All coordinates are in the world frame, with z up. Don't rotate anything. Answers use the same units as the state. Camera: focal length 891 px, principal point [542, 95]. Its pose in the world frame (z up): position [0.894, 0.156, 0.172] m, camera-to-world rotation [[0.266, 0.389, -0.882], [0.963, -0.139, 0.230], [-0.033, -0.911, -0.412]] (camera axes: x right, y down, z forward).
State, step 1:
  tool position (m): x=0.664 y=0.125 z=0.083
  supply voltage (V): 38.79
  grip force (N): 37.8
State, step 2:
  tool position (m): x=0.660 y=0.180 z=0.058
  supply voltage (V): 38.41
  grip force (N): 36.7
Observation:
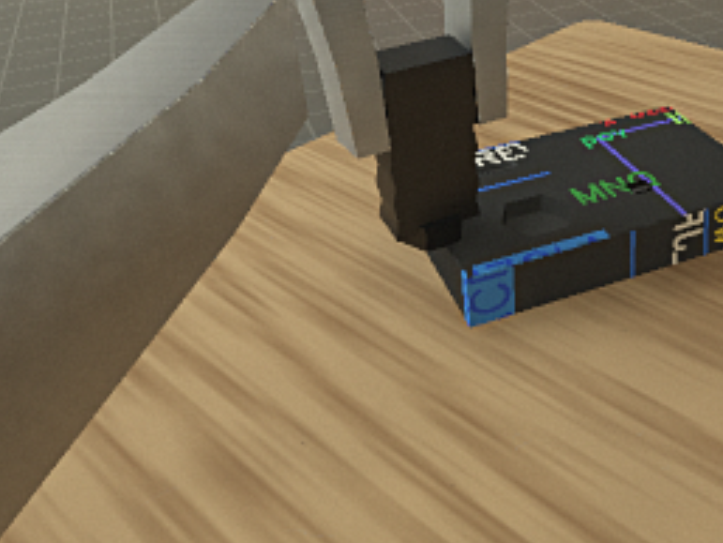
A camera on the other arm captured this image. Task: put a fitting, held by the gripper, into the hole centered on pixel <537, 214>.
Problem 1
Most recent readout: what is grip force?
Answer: 36.7 N
